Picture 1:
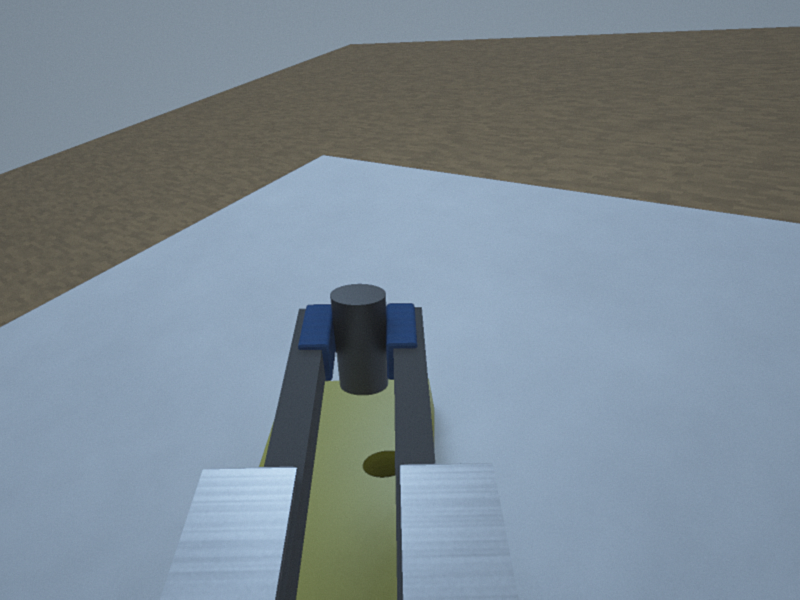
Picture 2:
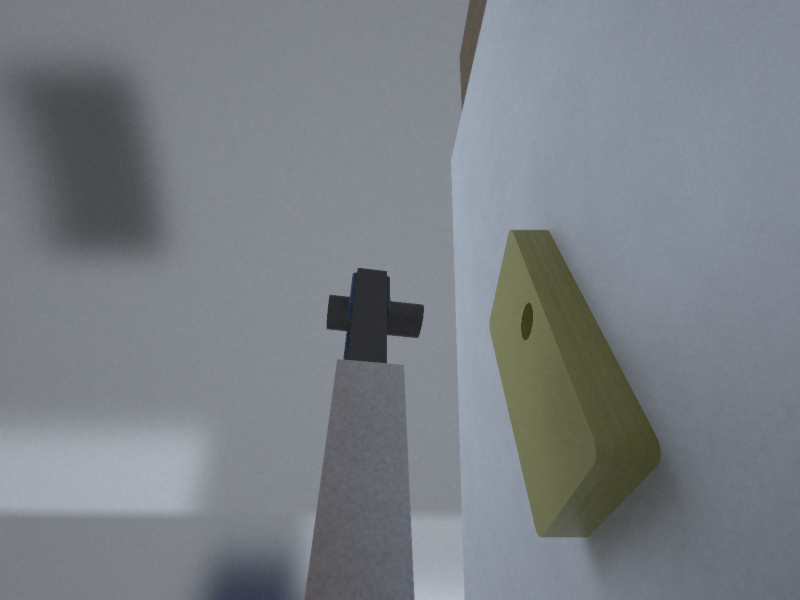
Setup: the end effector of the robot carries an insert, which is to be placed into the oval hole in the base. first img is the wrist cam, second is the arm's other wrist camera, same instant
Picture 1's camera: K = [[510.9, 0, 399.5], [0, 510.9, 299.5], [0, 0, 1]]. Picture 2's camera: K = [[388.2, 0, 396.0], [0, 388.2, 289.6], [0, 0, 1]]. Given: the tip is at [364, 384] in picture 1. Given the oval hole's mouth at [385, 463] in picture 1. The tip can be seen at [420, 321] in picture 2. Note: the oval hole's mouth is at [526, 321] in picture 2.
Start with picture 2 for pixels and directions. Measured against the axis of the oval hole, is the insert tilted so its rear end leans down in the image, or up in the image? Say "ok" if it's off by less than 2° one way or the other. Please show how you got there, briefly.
Tip at [420, 321]
30 mm back along its center line: [338, 313]
If it were straight, that would be at [339, 321]
The difference has a component of 7.9 px up in the image
At about 2.72 px/mm, that's 7.9 / 2.72 = 2.9 mm
Its rear end leans asin(2.9 / 30) = 6° that way, so its tip points down in the image
So: up

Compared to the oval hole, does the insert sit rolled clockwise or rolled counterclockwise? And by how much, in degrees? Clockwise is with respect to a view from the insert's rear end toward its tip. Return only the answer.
counterclockwise, 4°

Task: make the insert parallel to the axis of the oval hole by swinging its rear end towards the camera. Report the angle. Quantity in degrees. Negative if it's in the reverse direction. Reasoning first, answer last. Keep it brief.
If it were straight, the insert would be seen about 87° from end-on
It's seen about 80° from end-on
Its rear end leans 87 - 80 = 7° closer to the camera, so its tip points farther from the camera
So: -7
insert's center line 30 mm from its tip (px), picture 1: [358, 305]
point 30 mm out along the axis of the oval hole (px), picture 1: [368, 404]
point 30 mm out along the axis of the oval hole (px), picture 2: [446, 321]
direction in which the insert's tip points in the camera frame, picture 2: [0.99, 0.11, 0.11]
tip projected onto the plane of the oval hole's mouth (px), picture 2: [527, 321]
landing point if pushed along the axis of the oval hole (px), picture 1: [387, 465]
